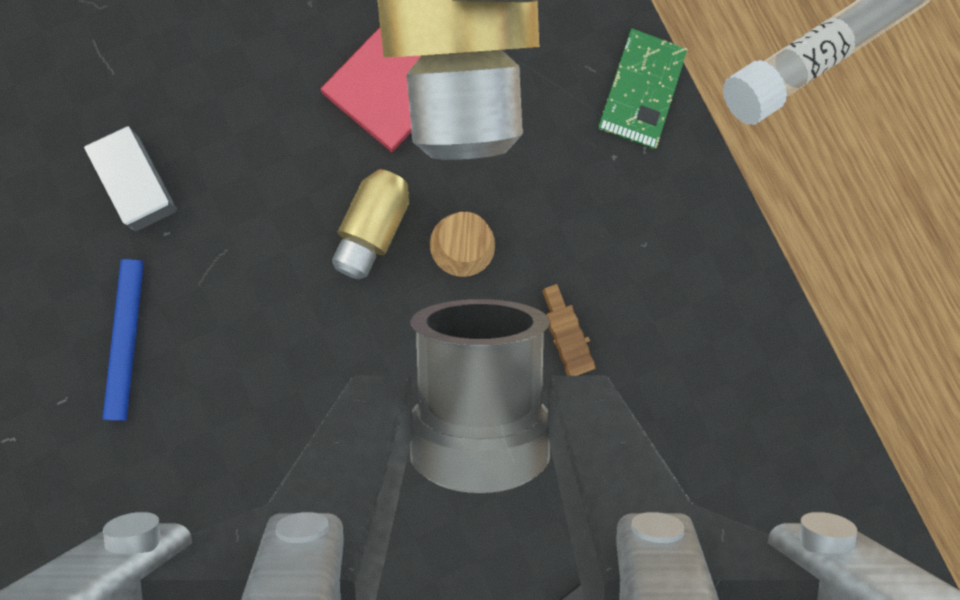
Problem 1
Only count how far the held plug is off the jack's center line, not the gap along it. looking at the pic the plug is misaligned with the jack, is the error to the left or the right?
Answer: to the left

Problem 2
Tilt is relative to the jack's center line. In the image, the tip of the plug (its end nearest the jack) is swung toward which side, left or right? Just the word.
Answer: right

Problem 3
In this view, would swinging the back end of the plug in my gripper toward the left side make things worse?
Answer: Yes

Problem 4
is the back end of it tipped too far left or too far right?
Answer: left
